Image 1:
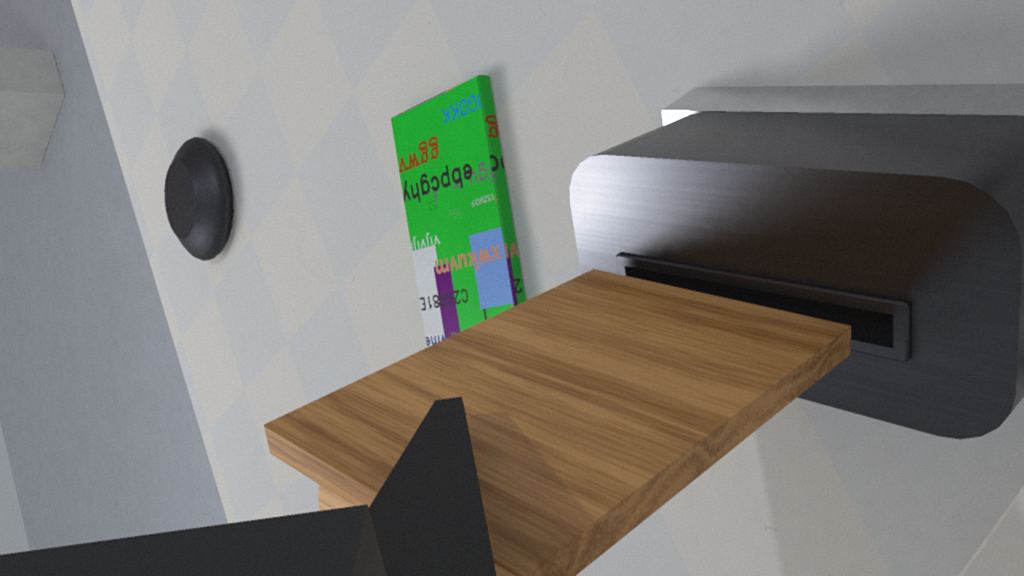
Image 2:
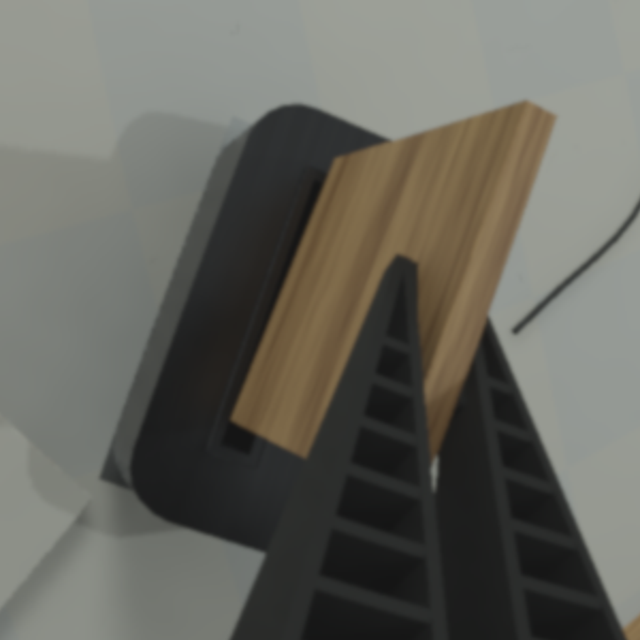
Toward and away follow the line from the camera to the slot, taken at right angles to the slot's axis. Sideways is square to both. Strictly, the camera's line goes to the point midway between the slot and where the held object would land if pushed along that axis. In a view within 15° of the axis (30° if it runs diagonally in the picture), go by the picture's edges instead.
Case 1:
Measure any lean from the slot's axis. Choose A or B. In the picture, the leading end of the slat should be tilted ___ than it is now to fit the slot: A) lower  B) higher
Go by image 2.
A

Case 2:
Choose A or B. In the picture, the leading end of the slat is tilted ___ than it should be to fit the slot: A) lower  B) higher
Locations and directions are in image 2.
B

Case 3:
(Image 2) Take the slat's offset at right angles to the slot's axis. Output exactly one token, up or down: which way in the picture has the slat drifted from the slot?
up

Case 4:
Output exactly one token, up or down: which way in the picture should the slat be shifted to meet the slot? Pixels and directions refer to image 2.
down

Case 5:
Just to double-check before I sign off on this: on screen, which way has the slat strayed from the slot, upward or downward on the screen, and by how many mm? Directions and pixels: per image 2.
Upward, 5 mm

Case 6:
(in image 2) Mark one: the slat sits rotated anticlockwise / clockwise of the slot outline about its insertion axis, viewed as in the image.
clockwise

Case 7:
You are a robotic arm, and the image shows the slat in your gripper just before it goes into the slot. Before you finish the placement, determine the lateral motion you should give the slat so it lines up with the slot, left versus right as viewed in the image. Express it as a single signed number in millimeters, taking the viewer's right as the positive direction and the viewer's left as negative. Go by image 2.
-2 mm

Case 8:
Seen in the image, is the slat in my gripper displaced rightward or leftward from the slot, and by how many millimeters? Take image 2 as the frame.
Rightward, 2 mm

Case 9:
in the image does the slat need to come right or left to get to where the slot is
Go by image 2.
left

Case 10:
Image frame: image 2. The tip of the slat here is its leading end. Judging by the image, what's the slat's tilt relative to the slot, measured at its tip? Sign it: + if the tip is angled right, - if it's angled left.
-3°

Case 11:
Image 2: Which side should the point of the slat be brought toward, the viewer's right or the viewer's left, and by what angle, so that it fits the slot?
The viewer's right, 3°

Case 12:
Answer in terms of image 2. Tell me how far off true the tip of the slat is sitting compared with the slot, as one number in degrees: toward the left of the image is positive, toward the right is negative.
3°
